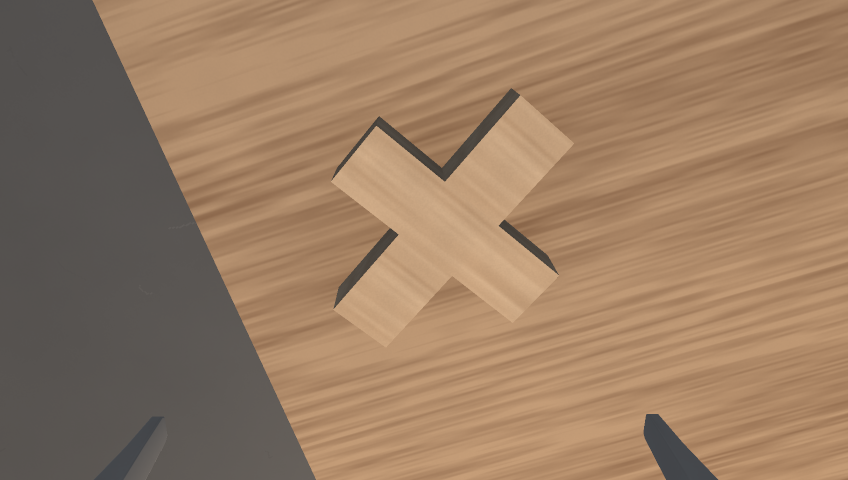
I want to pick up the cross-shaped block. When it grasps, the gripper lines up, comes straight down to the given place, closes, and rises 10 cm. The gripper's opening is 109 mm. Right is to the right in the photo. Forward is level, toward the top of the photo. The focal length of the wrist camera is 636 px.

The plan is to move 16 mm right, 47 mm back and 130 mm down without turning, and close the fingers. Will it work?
No
